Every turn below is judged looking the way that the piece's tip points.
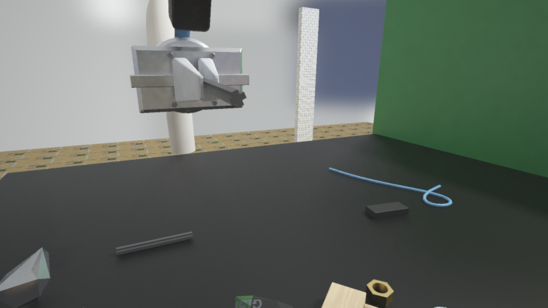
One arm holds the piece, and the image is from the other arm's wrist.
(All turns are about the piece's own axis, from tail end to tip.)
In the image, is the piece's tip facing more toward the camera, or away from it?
toward

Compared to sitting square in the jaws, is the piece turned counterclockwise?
no
